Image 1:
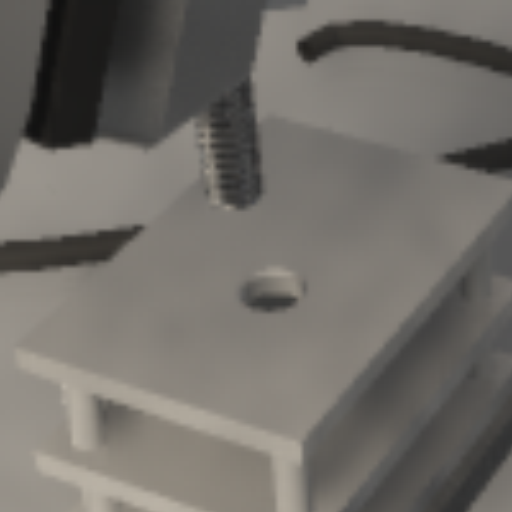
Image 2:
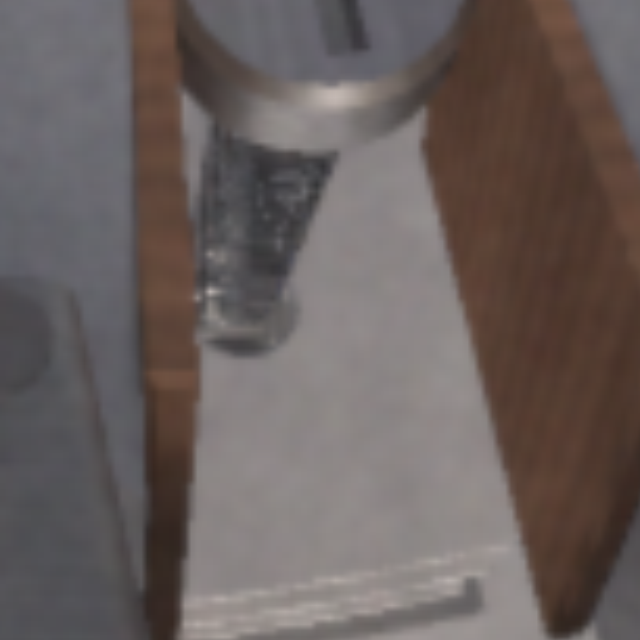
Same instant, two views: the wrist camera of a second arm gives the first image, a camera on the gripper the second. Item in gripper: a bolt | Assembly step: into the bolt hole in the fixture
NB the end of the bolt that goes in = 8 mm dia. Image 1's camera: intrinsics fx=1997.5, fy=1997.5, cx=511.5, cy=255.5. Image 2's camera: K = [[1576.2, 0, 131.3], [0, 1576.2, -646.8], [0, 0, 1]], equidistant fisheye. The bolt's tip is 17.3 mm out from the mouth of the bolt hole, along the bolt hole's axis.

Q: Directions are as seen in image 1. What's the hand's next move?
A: Swing the bolt's rear end 2.9° farther from the camera, pivoting on its tip. Shift the bolt 4 mm right and 1 mm farther from the camera. Then slide it straight in.
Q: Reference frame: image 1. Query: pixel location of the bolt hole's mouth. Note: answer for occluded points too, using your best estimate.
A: [271, 290]
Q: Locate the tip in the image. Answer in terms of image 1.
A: [234, 194]
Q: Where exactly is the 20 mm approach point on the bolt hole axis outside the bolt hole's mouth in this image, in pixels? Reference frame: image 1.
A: [260, 170]
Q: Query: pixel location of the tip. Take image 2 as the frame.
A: [232, 281]
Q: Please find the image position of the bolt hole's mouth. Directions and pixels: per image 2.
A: [244, 307]
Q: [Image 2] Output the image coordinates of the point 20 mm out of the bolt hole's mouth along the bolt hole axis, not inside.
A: [259, 230]
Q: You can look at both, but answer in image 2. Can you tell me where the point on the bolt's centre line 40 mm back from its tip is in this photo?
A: [290, 80]
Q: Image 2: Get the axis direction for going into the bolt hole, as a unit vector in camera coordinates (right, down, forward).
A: [0.00, 0.79, 0.61]
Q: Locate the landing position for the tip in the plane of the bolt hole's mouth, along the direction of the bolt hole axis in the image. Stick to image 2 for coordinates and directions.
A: [221, 343]
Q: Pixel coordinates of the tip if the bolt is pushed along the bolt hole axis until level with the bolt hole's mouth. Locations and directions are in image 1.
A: [245, 297]
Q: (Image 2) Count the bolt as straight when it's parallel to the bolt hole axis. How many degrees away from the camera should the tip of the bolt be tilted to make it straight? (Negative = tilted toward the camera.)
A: -2.1°
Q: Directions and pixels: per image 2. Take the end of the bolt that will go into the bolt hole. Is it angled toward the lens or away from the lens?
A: Away from the lens
